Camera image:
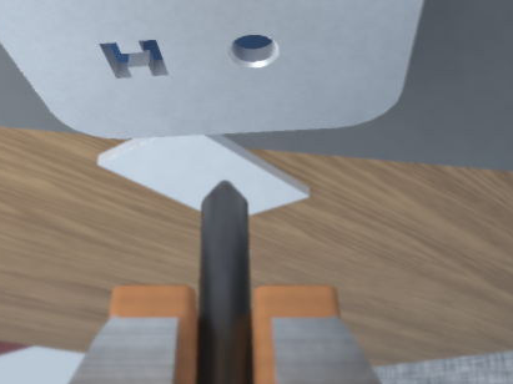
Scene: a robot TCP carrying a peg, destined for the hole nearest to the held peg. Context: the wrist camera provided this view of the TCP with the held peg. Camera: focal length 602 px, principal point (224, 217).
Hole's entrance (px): (253, 51)
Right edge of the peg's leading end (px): (232, 185)
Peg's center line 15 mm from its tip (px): (224, 276)
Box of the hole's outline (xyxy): [231, 37, 275, 65]
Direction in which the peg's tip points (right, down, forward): [0.00, -0.77, 0.63]
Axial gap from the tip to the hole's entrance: 23.9 mm
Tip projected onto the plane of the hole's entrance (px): (227, 43)
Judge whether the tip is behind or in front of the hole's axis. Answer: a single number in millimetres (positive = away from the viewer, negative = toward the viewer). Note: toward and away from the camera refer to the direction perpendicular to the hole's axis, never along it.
-1.9
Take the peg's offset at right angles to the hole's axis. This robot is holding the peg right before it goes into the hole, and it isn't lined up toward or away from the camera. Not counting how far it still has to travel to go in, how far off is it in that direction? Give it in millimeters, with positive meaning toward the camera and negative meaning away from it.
+1.9 mm
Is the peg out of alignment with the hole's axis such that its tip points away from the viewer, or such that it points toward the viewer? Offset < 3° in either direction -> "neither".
Away
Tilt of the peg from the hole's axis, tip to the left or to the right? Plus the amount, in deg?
Left, 1°
